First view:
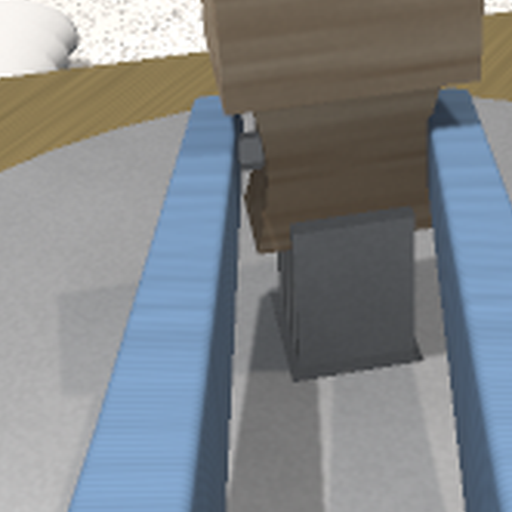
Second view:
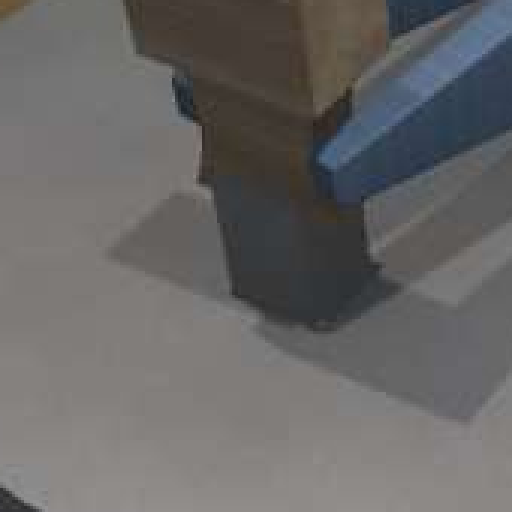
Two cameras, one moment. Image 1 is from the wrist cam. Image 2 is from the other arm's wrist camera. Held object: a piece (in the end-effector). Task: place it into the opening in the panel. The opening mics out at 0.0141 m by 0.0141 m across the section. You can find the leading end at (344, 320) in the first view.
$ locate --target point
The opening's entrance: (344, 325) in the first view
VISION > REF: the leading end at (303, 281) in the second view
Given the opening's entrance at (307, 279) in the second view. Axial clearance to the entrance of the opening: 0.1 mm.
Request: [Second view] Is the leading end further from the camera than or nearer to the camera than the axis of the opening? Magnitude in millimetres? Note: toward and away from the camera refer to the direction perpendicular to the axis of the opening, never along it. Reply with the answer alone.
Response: 0.4 mm nearer
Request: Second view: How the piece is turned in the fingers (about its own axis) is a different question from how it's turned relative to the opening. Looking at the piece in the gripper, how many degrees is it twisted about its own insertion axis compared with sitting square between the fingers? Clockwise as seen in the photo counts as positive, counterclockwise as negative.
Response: -11°
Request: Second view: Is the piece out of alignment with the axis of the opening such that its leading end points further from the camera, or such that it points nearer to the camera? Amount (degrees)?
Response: 0°
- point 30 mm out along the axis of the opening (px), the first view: (337, 95)
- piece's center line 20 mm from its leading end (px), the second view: (281, 151)
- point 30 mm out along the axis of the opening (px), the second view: (274, 78)
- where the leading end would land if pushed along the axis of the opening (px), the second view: (303, 282)
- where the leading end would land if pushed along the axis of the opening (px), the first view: (344, 321)
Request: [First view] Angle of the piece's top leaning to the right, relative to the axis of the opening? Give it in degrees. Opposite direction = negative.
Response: 0
